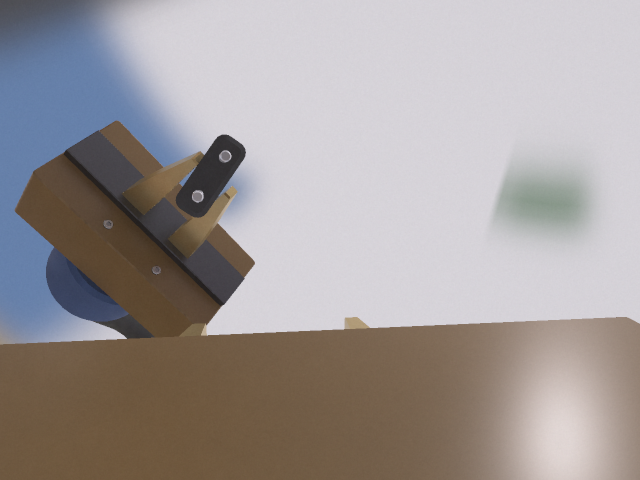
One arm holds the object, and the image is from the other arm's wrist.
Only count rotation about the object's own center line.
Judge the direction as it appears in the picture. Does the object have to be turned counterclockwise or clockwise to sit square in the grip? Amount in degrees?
clockwise, 13°

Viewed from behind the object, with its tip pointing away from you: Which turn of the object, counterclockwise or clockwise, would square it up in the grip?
counterclockwise
